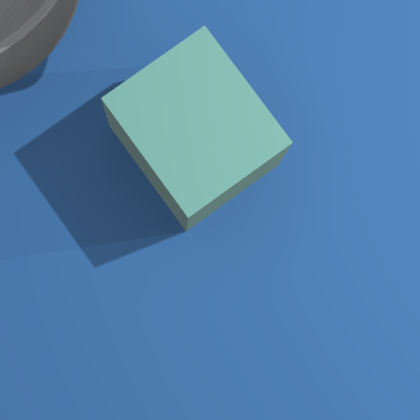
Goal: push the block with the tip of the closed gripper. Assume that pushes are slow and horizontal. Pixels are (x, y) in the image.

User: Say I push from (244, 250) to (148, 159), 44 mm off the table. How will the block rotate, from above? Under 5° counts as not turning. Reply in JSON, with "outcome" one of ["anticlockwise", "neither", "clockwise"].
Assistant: {"outcome": "clockwise"}
